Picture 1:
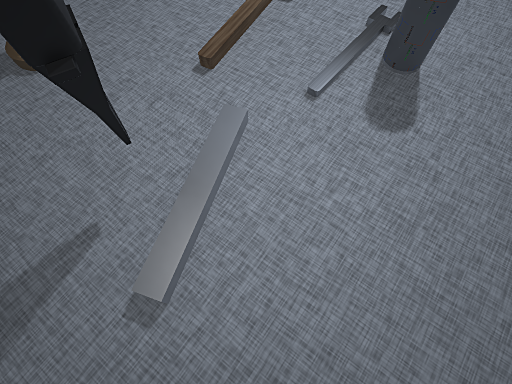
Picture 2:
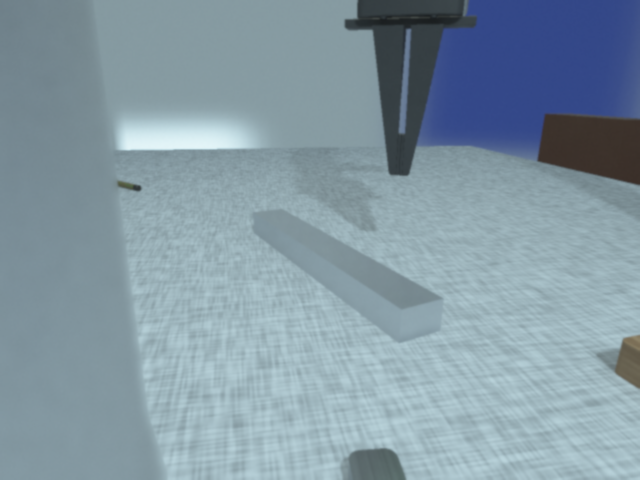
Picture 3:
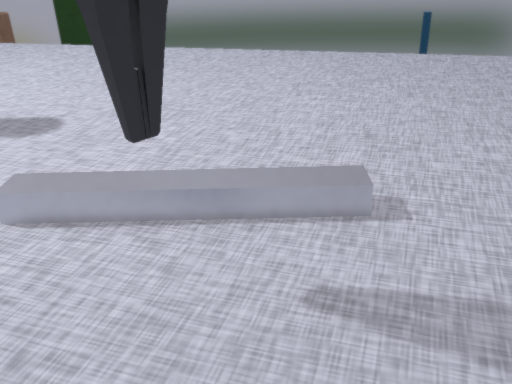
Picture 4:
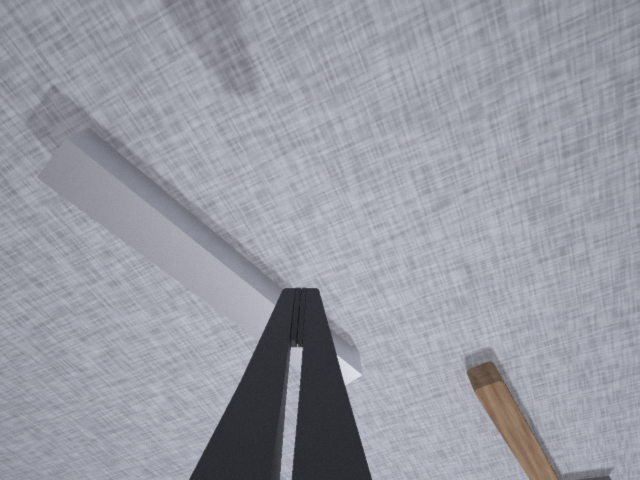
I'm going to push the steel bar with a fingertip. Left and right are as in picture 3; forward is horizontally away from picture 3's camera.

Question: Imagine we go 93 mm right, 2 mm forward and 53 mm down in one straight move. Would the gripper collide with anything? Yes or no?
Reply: No
